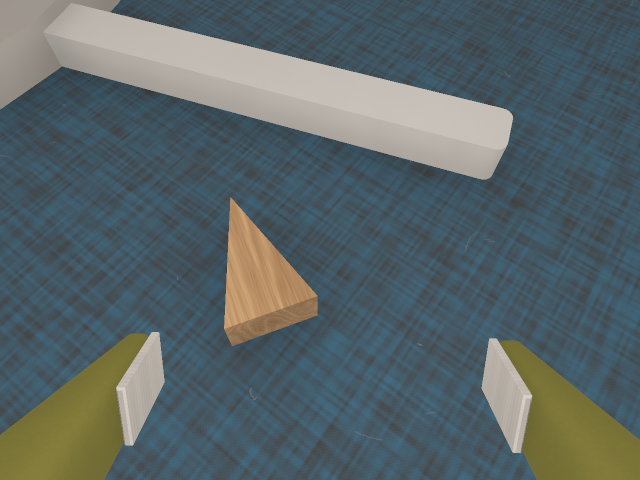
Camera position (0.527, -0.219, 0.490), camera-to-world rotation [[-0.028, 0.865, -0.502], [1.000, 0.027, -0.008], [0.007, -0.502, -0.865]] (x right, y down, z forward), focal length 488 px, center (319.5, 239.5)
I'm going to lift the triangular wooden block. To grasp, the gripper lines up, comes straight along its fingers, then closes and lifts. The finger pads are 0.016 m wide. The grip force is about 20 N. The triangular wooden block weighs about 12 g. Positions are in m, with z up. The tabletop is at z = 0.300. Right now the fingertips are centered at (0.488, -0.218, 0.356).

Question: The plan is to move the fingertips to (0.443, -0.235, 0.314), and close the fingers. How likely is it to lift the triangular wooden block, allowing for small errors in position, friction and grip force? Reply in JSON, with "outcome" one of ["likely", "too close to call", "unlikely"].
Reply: {"outcome": "likely"}

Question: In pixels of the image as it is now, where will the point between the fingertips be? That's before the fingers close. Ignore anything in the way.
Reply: (281, 277)
